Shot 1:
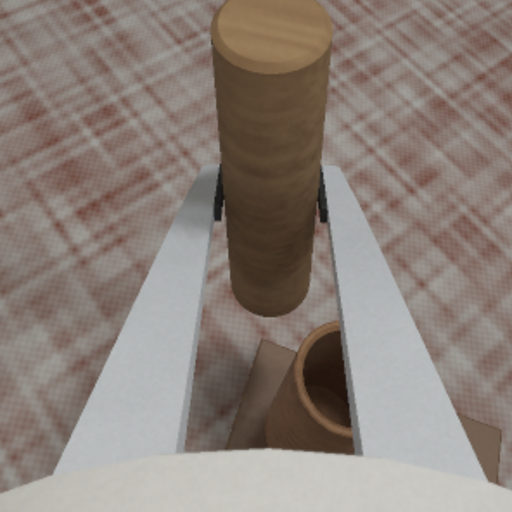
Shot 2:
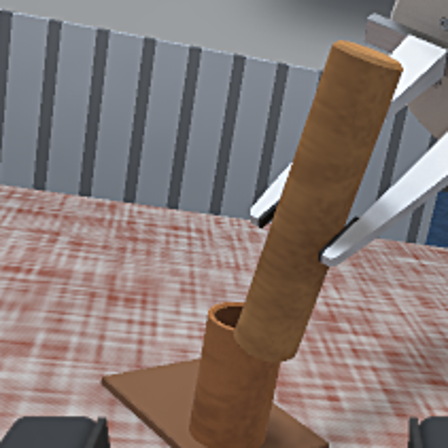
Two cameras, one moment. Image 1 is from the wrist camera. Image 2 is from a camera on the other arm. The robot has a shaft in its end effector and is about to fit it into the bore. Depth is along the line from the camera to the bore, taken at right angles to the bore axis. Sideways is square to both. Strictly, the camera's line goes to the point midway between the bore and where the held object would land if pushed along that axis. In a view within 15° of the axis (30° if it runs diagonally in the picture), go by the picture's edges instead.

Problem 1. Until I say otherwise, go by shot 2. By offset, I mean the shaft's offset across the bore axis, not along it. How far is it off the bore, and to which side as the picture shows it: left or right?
7 mm to the right
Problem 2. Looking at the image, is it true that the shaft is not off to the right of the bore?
No
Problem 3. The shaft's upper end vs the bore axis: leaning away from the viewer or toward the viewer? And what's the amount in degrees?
4.8° toward
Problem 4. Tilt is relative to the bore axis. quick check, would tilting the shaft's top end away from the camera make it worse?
no
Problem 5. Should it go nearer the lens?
No
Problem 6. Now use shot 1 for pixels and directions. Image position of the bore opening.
(350, 375)
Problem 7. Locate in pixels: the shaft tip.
(270, 281)
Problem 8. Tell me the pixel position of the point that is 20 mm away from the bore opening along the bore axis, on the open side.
(371, 345)
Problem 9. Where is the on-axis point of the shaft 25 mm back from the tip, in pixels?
(270, 234)
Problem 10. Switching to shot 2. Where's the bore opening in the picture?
(248, 317)
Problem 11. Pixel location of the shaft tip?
(264, 346)
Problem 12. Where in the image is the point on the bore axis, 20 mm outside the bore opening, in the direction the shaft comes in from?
(258, 264)
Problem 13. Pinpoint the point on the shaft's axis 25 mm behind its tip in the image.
(288, 278)
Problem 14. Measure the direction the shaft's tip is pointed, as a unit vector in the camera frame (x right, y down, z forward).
[-0.33, 0.88, 0.35]
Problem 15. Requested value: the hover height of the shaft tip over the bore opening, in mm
3
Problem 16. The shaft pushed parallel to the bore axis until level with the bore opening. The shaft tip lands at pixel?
(262, 354)
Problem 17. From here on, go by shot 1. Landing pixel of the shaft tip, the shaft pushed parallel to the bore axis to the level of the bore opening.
(268, 286)
